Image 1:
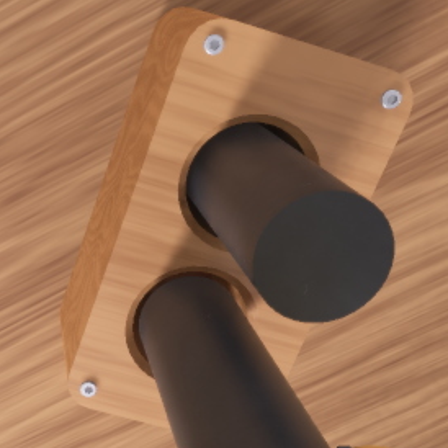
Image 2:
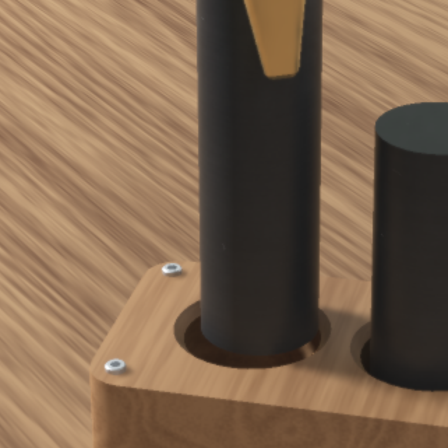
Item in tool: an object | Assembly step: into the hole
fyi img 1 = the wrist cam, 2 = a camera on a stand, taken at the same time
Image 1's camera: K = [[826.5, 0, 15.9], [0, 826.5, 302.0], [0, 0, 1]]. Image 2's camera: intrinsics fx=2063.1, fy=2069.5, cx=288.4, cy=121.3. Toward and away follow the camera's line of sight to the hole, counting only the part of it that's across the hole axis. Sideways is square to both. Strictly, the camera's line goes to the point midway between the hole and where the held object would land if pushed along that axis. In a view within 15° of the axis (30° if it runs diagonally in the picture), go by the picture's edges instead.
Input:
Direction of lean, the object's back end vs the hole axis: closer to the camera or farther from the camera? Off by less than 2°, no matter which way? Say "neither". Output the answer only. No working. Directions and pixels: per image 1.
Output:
neither
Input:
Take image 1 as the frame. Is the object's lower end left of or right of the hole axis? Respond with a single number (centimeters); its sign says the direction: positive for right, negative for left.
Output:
0.0
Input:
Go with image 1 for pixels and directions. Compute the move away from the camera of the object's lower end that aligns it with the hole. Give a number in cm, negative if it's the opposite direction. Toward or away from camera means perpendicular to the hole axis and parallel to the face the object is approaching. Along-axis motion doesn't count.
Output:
0.2
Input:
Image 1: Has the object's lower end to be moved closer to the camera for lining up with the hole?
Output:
No
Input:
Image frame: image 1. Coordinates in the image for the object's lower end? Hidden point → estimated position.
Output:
(188, 322)
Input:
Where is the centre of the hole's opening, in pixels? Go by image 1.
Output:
(191, 328)
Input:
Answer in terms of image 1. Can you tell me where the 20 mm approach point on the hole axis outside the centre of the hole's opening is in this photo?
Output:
(210, 367)
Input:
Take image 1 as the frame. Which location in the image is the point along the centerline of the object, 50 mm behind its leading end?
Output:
(243, 437)
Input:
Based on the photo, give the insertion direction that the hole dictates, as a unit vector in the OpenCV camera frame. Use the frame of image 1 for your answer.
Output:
[0.00, -0.39, 0.92]
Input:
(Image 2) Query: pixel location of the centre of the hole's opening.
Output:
(252, 328)
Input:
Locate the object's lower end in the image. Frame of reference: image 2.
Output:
(259, 325)
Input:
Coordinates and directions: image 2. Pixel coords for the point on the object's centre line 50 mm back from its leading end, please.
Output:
(259, 92)
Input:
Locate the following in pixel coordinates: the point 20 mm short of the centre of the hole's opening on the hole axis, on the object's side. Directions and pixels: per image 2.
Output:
(251, 237)
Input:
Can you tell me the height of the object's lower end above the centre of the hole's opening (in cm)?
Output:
0.0 cm
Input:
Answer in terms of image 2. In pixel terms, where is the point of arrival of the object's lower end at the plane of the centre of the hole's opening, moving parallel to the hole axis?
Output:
(259, 325)
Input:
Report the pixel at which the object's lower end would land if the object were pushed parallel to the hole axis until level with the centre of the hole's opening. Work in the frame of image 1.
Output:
(188, 322)
